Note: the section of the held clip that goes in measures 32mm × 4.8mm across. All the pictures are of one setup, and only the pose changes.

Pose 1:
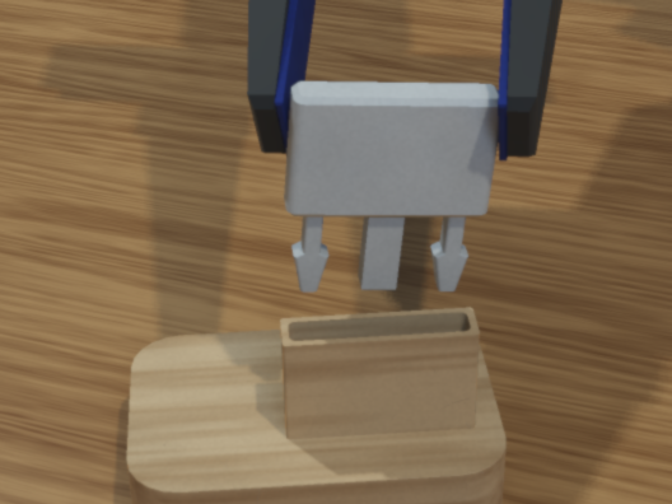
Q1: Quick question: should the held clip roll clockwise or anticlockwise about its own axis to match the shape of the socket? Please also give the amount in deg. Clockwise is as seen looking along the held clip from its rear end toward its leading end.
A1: clockwise, 2°

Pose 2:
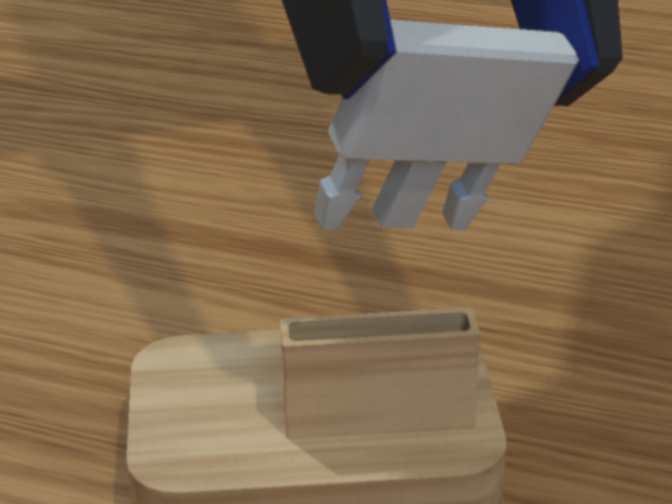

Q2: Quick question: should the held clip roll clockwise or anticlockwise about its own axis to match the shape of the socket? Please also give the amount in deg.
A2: clockwise, 18°

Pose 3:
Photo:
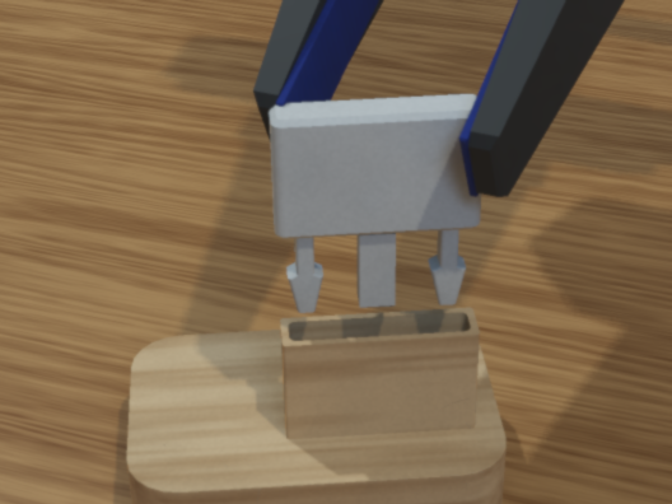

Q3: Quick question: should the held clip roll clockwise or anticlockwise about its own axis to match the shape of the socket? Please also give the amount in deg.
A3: 0°

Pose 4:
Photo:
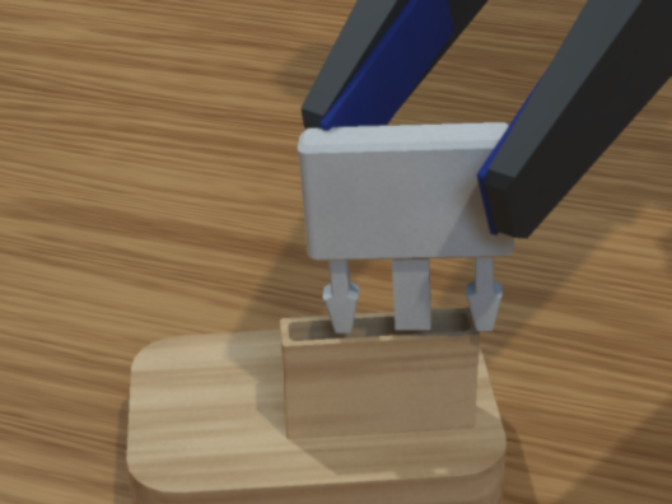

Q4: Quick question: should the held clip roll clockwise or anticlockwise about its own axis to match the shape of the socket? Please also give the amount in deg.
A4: anticlockwise, 9°

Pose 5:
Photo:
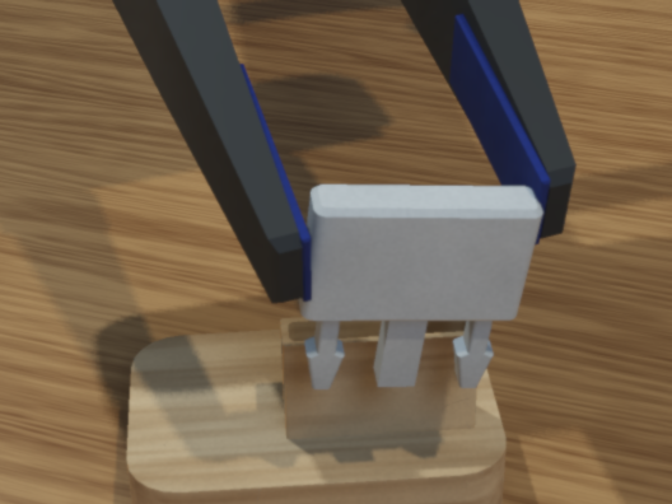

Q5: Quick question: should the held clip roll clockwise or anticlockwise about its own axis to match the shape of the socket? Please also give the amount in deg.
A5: clockwise, 3°

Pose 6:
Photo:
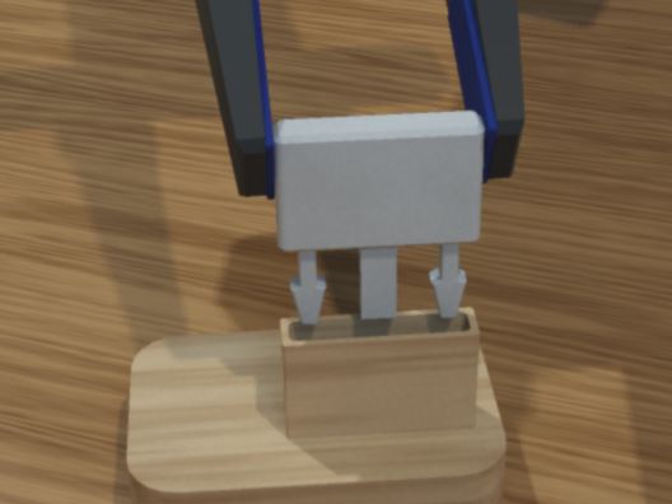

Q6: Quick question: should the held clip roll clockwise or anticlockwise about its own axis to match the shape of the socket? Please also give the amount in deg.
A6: anticlockwise, 1°

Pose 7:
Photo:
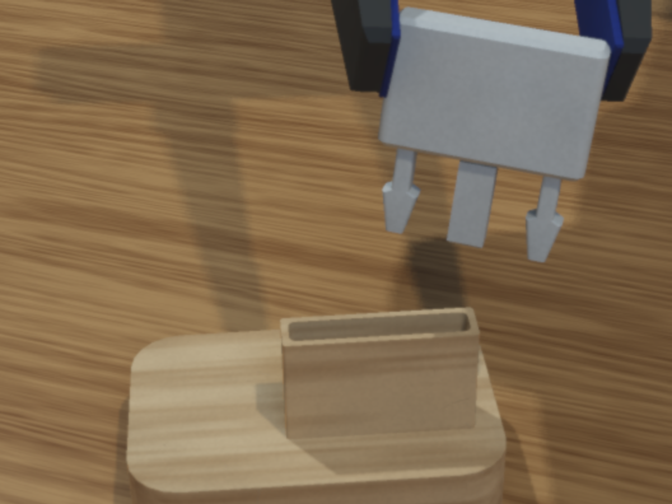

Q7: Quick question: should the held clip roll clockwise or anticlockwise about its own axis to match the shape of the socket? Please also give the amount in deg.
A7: anticlockwise, 19°

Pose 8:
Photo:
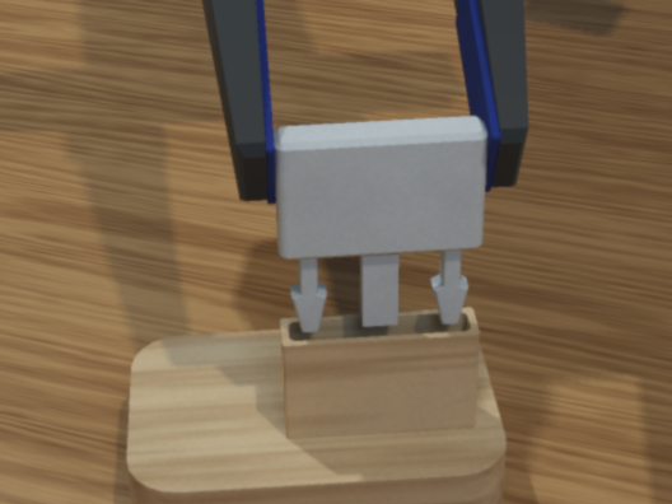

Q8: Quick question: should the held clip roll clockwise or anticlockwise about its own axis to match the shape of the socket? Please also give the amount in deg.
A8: 0°
